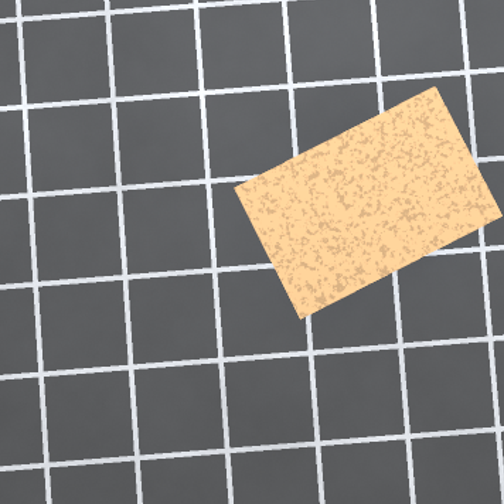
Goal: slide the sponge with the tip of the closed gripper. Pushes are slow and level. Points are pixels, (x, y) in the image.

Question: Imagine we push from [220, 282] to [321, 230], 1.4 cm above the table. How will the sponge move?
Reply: It slides along with almost no turn.
